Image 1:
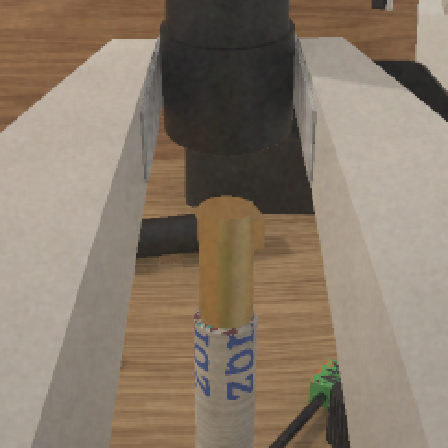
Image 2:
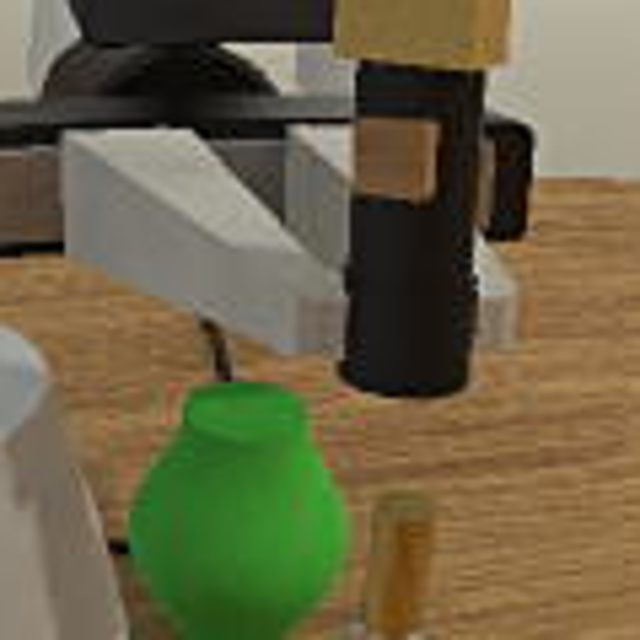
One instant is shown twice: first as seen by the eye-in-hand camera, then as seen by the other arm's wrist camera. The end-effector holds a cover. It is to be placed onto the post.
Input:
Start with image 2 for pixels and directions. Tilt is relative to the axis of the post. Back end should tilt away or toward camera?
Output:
toward
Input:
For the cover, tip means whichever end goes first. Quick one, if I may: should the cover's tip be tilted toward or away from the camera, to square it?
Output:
Away
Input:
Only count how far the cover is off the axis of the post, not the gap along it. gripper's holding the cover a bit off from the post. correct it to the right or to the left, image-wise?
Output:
to the right
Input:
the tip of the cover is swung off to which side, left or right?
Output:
right
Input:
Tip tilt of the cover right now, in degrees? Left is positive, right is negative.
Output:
-3.0°
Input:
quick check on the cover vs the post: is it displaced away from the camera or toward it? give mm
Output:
away from the camera, 8 mm
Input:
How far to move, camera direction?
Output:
8 mm toward the camera.
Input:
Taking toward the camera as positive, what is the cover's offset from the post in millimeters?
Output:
-8 mm
